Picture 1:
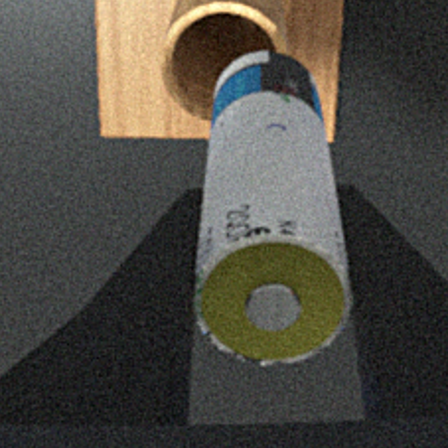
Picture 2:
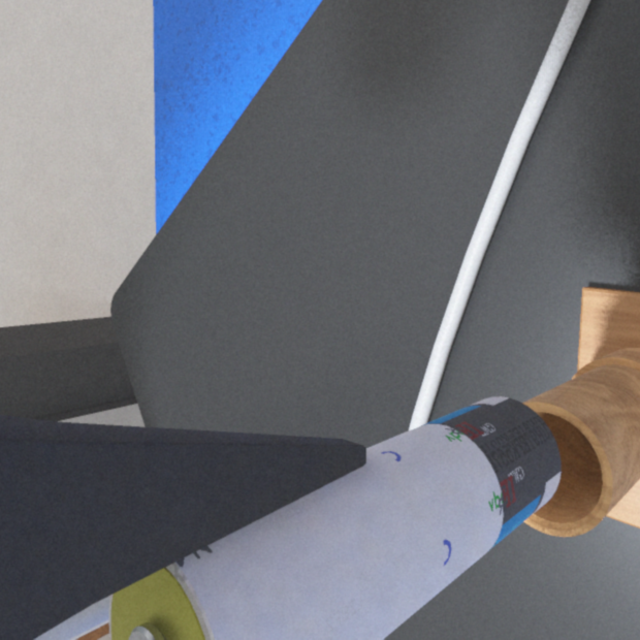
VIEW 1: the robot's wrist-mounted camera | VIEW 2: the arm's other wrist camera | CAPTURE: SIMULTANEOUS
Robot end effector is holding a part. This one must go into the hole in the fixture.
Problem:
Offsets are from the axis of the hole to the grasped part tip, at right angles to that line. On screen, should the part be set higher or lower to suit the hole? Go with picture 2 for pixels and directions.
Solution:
lower
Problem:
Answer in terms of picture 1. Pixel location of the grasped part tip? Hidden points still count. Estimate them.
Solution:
(266, 100)
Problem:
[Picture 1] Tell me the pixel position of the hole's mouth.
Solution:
(224, 64)
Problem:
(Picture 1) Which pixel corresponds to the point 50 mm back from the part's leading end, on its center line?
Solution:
(270, 227)
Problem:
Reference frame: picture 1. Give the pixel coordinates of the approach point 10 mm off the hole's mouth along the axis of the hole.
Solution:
(222, 80)
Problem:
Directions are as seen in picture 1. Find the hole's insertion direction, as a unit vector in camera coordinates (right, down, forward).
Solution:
[-0.01, -0.49, 0.87]
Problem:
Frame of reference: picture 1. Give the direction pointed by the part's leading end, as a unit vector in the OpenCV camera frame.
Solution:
[-0.01, -0.49, 0.87]
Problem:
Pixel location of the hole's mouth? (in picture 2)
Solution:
(545, 468)
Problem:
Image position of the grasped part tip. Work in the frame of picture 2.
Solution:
(508, 452)
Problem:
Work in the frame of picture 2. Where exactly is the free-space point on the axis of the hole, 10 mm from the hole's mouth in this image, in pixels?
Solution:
(525, 483)
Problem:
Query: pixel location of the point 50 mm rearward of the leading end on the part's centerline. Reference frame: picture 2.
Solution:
(313, 569)
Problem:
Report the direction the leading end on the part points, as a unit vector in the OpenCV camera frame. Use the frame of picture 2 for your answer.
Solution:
[0.64, 0.00, 0.77]
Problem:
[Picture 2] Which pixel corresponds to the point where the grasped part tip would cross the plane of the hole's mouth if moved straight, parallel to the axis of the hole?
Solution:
(550, 427)
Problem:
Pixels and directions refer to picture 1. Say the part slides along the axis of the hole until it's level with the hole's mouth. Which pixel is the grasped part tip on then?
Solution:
(265, 67)
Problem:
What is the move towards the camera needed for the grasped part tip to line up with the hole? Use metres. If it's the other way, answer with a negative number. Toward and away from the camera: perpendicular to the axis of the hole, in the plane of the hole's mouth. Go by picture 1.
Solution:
0.000
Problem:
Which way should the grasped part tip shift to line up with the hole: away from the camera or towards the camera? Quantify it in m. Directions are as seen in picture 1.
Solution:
0.000 m
